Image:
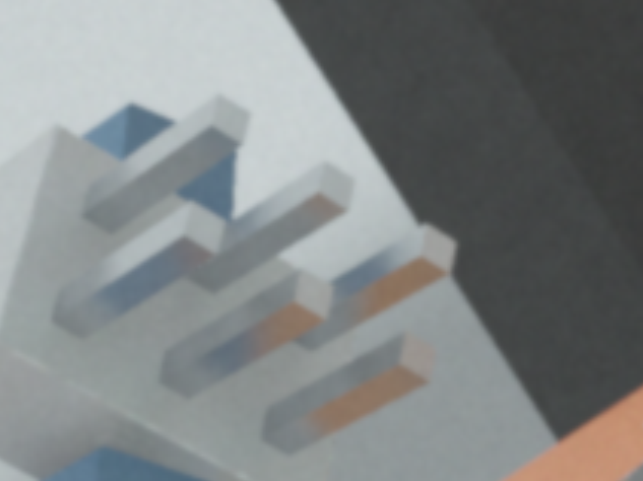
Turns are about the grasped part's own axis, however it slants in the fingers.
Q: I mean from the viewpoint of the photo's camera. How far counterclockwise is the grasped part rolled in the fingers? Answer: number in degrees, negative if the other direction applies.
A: -10

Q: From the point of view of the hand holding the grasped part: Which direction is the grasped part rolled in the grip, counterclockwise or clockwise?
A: Counterclockwise

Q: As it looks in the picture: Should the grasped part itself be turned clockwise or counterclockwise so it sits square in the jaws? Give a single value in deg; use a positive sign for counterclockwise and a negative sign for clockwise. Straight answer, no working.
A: 10

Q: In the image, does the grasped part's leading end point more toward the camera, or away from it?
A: Toward
